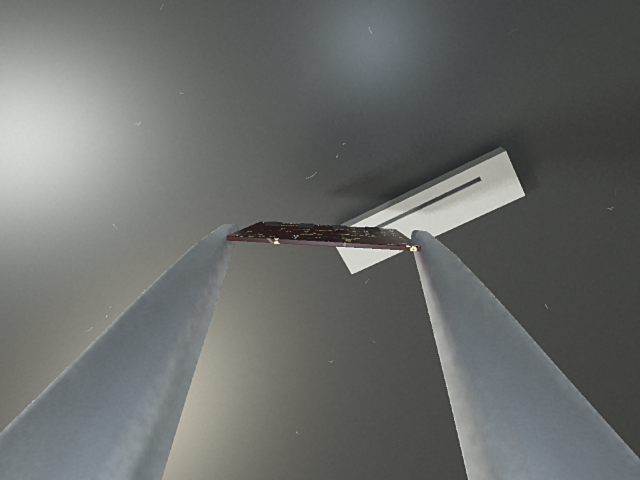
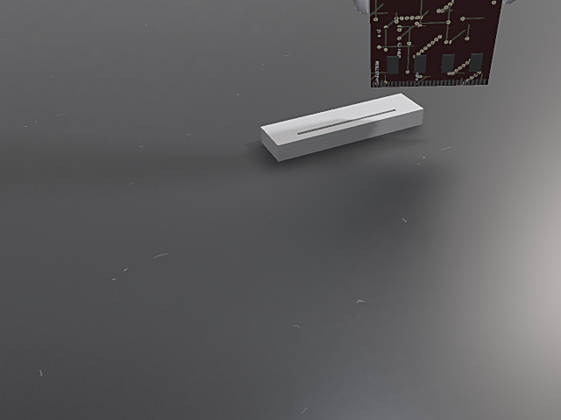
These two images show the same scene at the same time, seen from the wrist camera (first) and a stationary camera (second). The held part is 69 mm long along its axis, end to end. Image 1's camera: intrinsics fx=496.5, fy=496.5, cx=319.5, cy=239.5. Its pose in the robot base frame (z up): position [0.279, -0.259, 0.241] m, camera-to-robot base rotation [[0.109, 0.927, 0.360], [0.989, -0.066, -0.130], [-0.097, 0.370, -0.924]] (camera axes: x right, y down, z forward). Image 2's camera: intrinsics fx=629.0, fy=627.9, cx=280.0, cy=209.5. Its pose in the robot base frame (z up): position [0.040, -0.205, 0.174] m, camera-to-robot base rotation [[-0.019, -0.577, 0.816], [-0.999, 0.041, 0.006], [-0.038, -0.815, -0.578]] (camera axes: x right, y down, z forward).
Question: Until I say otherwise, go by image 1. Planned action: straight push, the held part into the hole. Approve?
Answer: No. Swing the held part's back end 4 degrees to the left and 16 degrees away from the viewer, pivoting on its leading end. Twist it 31 degrees anticlockwise, as seen from its back end. Shift the held part 42.9 mm to the right and 1.7 mm toward the viewer. Then guide it straight in.
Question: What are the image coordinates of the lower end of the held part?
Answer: [327, 226]
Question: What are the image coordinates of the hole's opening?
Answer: [419, 207]
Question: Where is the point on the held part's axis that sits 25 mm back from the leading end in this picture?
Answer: [326, 231]
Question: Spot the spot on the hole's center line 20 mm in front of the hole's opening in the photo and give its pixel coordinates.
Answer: [423, 221]
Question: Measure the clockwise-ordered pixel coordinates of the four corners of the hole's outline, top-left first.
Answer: [362, 232], [478, 177], [480, 180], [364, 235]
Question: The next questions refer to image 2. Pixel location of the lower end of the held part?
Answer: [428, 85]
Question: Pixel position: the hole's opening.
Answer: [347, 121]
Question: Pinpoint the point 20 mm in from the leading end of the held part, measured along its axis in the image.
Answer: [430, 55]
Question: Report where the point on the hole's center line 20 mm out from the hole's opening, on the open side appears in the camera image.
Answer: [348, 88]
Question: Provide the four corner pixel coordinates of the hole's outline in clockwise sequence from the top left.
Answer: [297, 132], [393, 109], [395, 110], [299, 134]
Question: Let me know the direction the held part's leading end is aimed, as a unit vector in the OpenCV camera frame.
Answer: [0.12, 0.62, 0.77]
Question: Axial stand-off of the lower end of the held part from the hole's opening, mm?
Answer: 19.9 mm
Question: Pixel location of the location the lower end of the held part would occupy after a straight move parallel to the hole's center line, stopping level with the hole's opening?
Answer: [424, 118]
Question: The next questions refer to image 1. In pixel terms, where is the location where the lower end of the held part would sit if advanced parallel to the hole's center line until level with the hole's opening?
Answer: [330, 212]
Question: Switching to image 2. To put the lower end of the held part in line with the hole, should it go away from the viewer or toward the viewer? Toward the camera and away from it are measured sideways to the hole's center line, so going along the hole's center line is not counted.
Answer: toward
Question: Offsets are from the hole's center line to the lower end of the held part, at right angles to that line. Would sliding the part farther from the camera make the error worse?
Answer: Yes
